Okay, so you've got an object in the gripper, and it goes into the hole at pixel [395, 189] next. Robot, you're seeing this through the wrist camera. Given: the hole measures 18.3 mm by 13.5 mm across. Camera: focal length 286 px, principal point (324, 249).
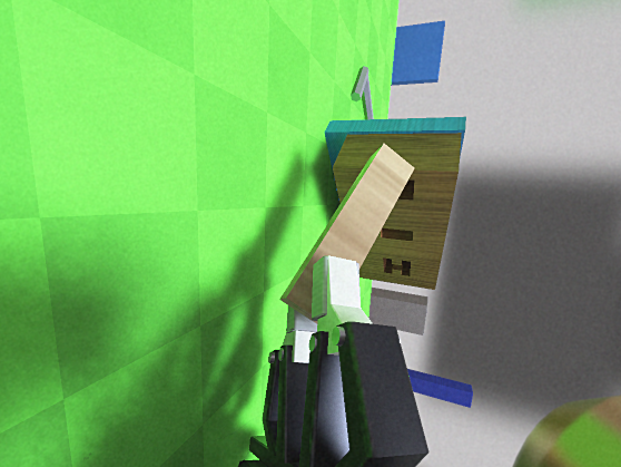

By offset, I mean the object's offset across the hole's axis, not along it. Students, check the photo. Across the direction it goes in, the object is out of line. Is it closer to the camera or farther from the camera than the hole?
Closer
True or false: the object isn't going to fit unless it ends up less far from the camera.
False
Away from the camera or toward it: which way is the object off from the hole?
toward
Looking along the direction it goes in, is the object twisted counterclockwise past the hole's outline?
No.
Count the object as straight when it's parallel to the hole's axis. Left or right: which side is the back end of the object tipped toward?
Left
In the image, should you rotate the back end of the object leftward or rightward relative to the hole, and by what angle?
Rightward, 12°
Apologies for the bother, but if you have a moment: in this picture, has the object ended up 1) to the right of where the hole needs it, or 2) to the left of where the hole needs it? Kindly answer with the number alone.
2
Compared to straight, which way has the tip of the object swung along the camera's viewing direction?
Toward the camera
